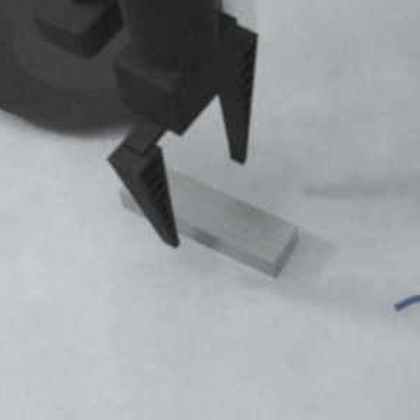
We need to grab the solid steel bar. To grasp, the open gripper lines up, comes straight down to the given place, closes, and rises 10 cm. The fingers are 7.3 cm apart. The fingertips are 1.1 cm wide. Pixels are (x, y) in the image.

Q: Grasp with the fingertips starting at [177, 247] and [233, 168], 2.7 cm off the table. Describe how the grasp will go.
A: The fingers miss it, and close on air.
